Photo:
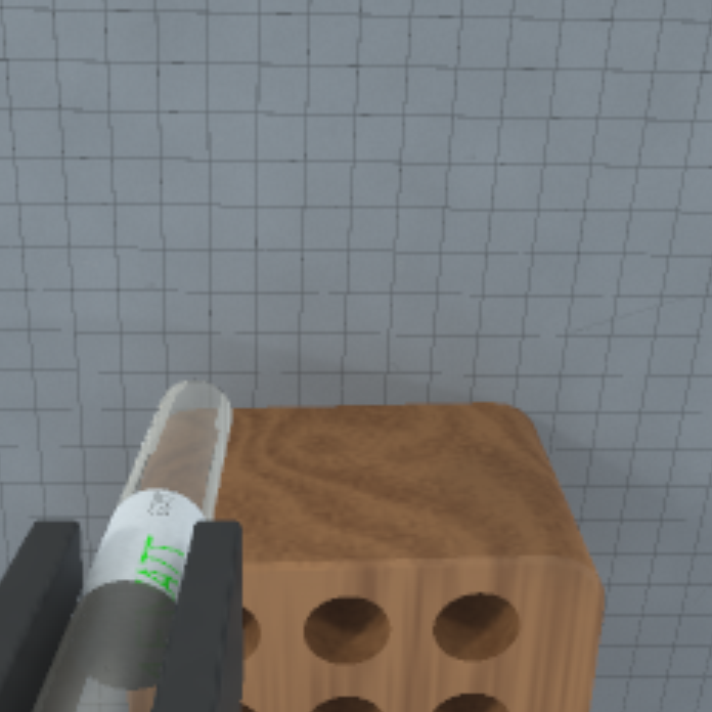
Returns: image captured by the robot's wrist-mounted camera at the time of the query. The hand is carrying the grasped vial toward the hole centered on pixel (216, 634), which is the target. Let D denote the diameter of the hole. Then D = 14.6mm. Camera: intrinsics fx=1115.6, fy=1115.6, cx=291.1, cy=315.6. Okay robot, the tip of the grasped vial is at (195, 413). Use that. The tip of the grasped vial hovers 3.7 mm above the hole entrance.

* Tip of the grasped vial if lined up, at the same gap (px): (216, 650)
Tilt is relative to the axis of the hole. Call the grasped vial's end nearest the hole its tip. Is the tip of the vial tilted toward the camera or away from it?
away
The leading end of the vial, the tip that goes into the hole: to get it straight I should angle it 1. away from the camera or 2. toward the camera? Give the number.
2
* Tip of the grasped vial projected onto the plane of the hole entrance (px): (196, 400)
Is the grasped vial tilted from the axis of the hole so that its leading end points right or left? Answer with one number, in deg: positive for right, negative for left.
+3
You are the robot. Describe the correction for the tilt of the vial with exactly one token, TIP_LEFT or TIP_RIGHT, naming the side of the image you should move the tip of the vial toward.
TIP_LEFT
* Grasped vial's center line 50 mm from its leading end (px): (149, 565)
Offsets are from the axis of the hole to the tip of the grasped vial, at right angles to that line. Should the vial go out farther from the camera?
Yes
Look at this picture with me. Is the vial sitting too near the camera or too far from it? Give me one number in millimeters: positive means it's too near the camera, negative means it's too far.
+44.4 mm
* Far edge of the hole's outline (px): (214, 668)
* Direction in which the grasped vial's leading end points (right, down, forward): [0.01, -0.23, 0.97]
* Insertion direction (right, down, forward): [-0.03, -0.43, 0.90]
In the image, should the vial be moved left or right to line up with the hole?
Right
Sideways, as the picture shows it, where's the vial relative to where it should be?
Too far left
